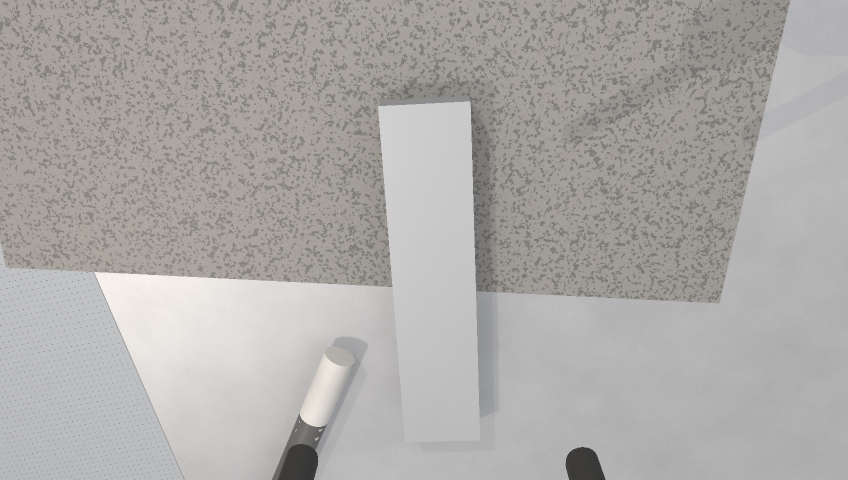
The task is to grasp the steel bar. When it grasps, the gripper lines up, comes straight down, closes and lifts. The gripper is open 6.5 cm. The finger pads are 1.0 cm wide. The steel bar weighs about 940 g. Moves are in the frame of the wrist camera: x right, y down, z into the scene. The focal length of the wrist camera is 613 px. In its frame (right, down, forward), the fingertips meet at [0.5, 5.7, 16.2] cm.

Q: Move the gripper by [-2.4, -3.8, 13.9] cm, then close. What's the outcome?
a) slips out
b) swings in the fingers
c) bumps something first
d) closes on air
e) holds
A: c

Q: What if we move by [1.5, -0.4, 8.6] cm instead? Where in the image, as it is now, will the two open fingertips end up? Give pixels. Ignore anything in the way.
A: [392, 371] and [552, 373]

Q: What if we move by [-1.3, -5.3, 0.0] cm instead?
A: [270, 254] and [515, 255]
